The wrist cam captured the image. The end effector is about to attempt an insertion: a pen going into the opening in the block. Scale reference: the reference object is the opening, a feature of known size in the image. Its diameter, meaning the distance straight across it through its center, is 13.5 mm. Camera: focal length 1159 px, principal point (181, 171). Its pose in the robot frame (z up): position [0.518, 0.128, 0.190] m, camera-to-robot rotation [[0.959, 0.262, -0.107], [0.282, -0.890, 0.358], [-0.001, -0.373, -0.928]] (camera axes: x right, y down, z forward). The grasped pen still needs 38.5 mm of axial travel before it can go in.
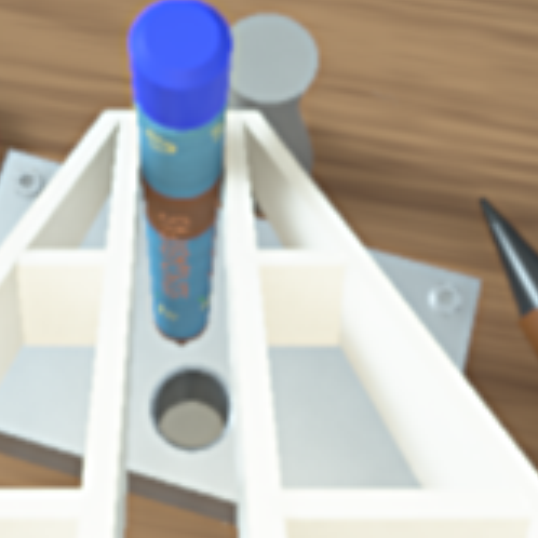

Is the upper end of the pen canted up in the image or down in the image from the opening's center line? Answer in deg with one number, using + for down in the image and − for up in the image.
0
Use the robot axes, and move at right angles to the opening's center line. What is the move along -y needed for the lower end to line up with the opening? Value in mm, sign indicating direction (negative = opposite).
1
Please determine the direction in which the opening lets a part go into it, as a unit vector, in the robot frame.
[0.00, 0.00, -1.00]
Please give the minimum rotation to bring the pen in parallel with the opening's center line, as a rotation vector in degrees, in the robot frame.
[0, 0, 0]
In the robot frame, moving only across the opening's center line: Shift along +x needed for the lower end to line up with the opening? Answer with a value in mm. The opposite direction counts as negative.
2
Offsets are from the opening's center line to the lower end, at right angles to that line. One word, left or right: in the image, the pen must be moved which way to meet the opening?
right
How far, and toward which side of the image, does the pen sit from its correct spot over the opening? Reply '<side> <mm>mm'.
left 2mm
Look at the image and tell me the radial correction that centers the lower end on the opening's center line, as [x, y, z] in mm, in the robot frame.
[2.3, -1.1, 0.0]
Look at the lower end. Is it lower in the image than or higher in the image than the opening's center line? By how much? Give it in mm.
2 mm higher
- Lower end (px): (181, 345)
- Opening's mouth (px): (192, 407)
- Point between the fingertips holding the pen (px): (181, 140)
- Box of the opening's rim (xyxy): [153, 368, 231, 446]
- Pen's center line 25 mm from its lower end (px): (181, 296)
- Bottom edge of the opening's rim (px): (192, 446)
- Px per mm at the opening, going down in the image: 5.8
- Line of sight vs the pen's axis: 13°
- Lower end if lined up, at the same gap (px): (194, 356)
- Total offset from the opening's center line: 3 mm
